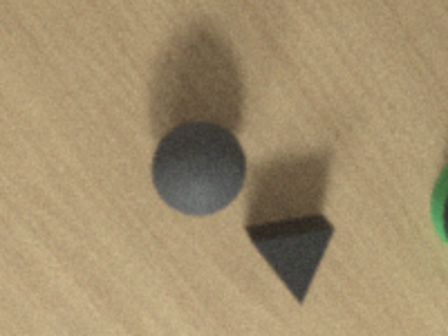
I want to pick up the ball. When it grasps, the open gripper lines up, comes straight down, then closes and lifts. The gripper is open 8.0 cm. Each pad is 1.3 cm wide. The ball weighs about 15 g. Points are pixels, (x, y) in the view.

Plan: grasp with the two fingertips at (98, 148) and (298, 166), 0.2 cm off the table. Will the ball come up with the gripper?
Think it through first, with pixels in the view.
Way in: clear.
The fingers overlap it by 3.4 cm from their tips.
Width at the pads: 3.5 cm
Once gripped, the pads press on it head-on.
Weight: about 15 g
Center of mass: (198, 168), 0.2 cm horizontally from the middle of where it's gripped
The pads can hold that.
Answer: Yes
